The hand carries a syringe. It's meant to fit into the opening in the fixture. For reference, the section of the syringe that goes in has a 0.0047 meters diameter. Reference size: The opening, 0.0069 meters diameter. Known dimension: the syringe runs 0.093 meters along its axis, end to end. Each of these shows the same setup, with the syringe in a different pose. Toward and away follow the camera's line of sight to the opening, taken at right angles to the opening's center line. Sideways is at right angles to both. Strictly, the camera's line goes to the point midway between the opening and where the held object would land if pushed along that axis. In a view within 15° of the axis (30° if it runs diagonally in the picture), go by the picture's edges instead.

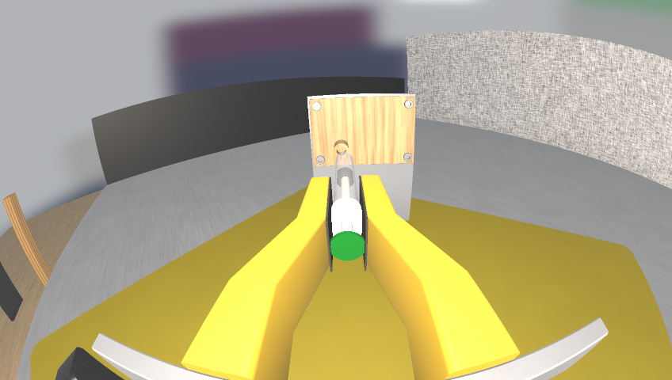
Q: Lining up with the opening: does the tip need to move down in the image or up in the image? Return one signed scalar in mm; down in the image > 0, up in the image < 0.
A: 0
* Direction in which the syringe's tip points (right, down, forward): [0.02, -0.49, 0.87]

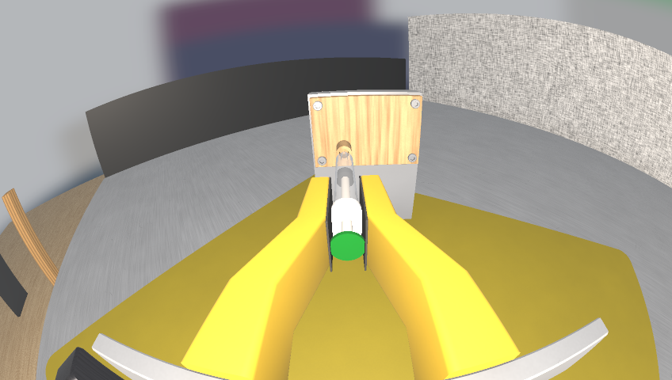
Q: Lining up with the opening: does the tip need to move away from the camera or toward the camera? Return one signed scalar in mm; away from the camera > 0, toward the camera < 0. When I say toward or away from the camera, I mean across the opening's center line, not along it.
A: 0
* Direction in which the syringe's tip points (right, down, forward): [0.02, -0.49, 0.87]

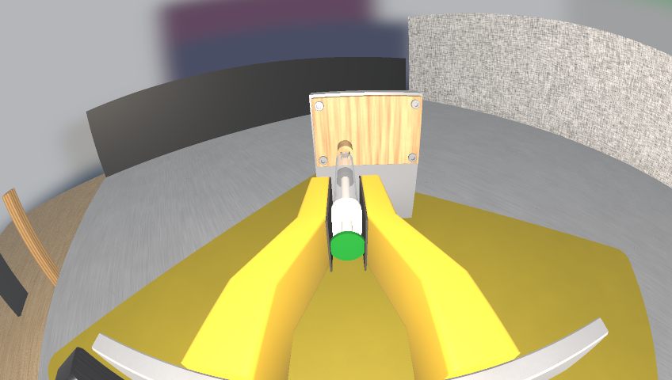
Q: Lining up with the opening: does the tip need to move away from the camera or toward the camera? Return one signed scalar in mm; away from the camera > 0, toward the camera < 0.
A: 1
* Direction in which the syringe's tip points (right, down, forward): [0.02, -0.49, 0.87]

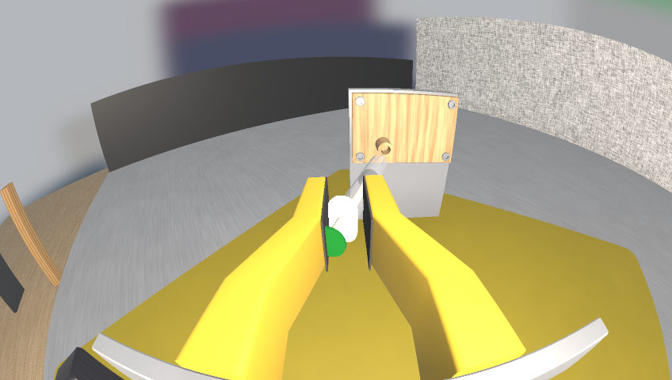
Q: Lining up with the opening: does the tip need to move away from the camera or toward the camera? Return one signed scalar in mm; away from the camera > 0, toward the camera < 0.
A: -2
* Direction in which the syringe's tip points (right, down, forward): [0.36, -0.44, 0.82]

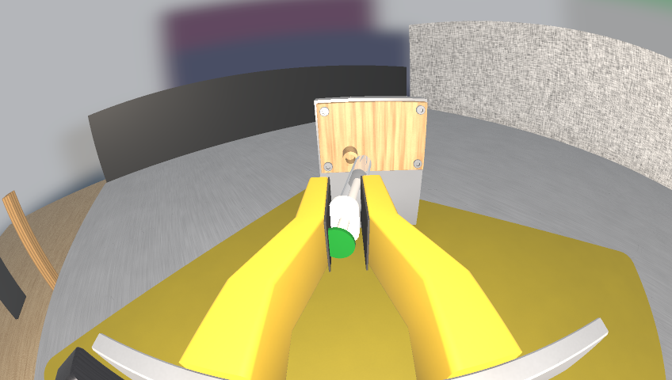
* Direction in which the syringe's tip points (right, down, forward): [0.21, -0.45, 0.87]

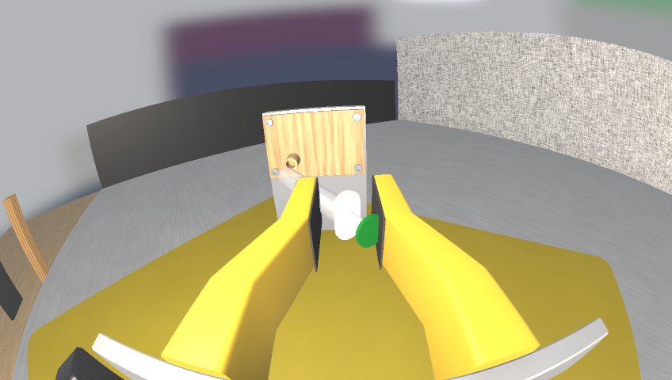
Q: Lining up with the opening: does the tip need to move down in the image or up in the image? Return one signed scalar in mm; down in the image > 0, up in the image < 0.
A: 3
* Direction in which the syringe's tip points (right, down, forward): [-0.54, -0.29, 0.79]

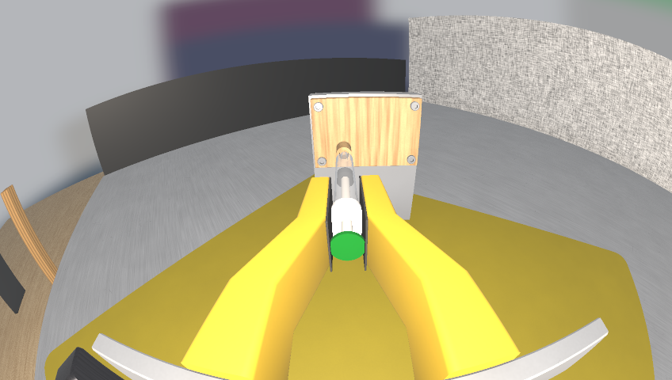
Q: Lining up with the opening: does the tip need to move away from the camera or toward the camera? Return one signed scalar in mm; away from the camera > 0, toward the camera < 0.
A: 1
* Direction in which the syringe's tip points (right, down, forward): [0.02, -0.49, 0.87]

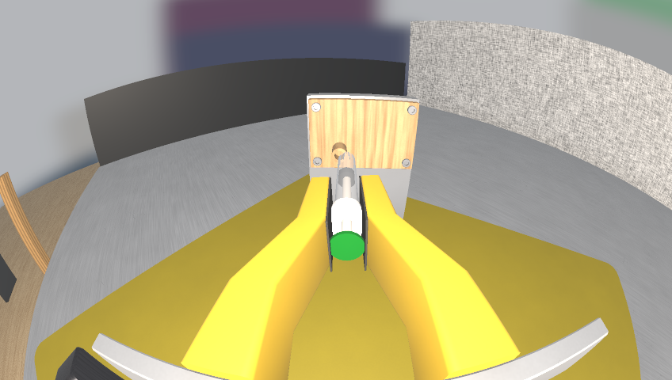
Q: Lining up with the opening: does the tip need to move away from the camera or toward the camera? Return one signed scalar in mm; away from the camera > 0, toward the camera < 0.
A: 2
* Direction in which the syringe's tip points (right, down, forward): [0.04, -0.48, 0.87]
